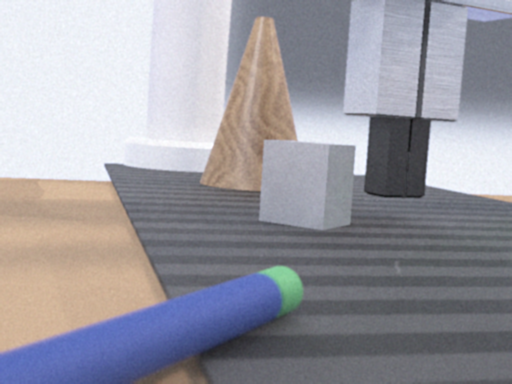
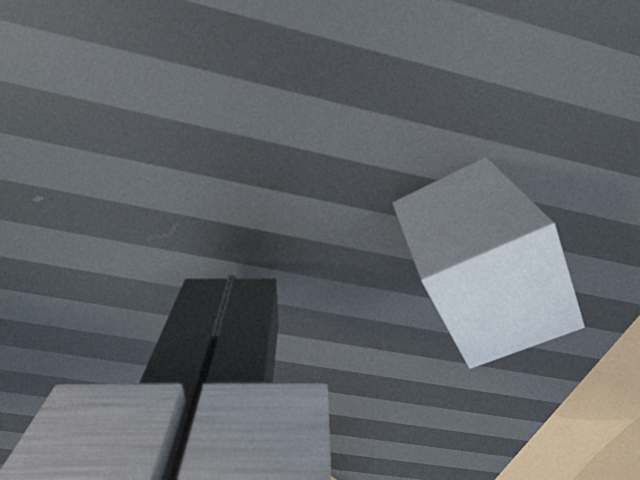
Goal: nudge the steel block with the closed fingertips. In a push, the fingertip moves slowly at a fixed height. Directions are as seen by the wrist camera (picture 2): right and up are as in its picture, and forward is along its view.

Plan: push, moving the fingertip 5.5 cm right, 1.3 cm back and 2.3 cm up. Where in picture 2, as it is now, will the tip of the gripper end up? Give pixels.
(476, 203)

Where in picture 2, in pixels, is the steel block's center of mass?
(478, 258)

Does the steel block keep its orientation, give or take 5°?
No.
